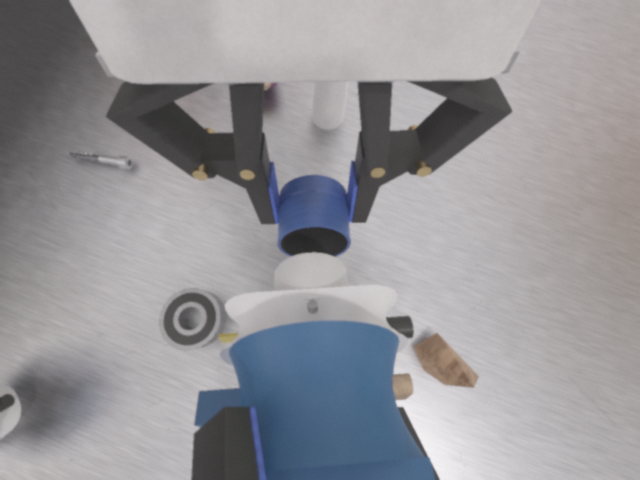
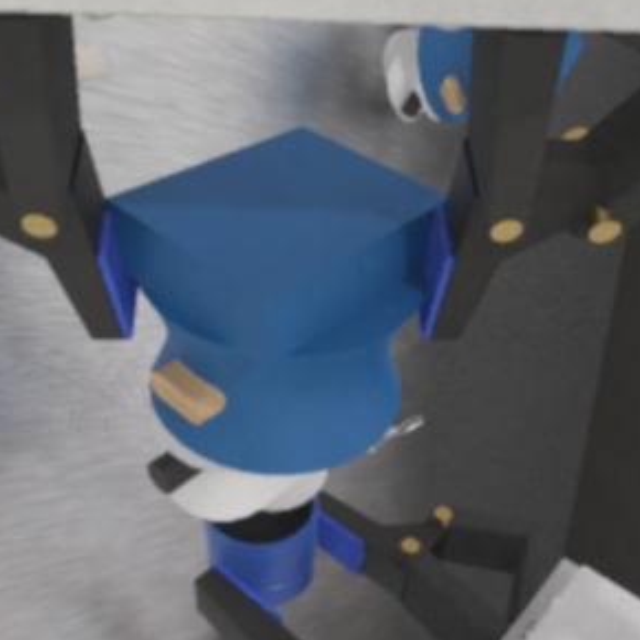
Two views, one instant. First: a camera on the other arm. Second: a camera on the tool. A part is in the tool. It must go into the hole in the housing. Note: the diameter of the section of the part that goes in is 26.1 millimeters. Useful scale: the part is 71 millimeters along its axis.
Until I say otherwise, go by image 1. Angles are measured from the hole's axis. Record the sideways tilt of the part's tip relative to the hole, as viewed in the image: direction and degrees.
Left, 2.5°
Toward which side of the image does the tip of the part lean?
Left
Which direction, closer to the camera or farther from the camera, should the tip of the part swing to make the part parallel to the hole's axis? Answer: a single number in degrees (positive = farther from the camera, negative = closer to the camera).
-6.4
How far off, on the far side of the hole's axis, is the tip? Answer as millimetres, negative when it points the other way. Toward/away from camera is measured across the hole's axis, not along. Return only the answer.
-2.6
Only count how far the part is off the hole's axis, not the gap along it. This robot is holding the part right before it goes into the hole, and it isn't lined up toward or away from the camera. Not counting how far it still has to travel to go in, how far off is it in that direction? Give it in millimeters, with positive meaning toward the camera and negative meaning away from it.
+2.6 mm
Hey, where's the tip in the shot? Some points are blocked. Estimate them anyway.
(310, 271)
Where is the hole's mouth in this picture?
(314, 244)
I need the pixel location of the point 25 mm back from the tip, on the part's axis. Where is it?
(314, 338)
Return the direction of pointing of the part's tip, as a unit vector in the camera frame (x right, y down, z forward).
[-0.07, -0.81, 0.58]
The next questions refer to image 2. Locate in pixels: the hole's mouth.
(261, 503)
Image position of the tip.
(272, 468)
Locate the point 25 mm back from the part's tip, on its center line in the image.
(276, 394)
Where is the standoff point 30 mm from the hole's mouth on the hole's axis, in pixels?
(258, 410)
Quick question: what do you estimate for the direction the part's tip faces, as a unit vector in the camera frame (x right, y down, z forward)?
[-0.09, 0.71, 0.69]
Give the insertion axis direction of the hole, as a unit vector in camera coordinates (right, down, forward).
[-0.04, 0.79, 0.61]
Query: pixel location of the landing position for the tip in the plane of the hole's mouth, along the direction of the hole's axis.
(273, 504)
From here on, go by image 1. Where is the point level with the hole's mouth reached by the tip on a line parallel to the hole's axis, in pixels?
(309, 241)
